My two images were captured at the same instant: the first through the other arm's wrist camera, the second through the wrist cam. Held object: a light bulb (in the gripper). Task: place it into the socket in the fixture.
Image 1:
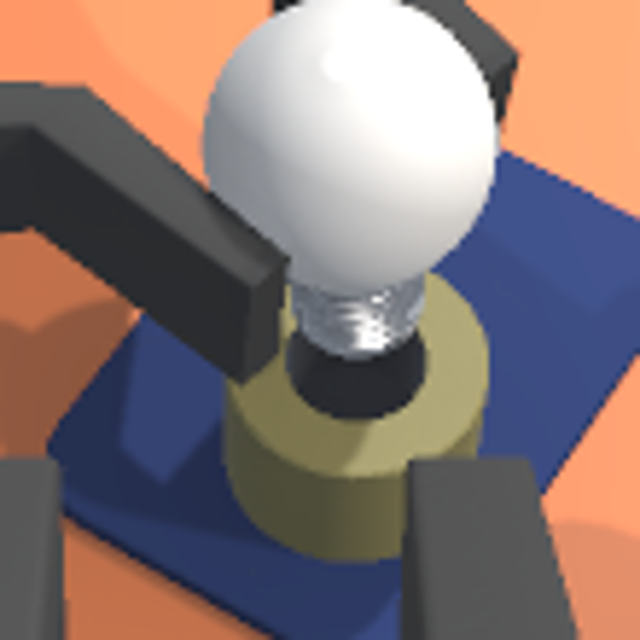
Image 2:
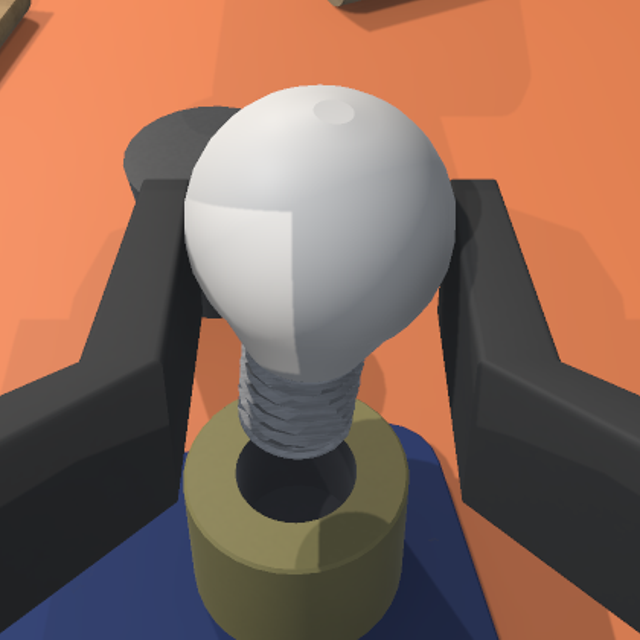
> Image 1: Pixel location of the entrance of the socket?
(356, 359)
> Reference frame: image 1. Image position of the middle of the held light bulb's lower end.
(358, 300)
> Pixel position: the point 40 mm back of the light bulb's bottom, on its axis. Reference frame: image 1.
(345, 88)
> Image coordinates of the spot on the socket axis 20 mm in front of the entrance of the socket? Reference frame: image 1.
(363, 256)
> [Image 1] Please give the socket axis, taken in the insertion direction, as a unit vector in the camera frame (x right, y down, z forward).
[0.00, 0.48, 0.88]
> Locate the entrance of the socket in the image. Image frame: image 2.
(296, 469)
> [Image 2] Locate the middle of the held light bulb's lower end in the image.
(295, 413)
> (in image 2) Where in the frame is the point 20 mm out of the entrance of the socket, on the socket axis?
(293, 363)
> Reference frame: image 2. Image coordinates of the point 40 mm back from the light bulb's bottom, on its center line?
(329, 146)
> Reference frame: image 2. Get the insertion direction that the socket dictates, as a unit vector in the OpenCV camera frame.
[0.00, 0.77, 0.63]
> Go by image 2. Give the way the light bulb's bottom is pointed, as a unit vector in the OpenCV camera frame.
[-0.10, 0.77, 0.63]
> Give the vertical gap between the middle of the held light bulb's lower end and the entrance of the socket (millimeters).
11.4 mm
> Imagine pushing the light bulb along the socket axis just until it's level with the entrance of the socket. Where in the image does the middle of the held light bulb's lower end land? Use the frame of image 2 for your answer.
(296, 472)
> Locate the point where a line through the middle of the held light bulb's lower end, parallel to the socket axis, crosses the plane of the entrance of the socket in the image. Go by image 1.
(354, 358)
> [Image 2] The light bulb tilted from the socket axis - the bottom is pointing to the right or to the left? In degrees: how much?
left, 6°
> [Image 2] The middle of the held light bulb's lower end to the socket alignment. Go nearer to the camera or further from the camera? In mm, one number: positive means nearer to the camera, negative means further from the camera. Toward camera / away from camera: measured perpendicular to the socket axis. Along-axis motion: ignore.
-0.3
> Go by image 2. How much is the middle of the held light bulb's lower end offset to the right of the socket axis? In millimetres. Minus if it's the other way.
0.0
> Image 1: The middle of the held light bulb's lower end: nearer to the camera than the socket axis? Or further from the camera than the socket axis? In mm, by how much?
further, 0.2 mm
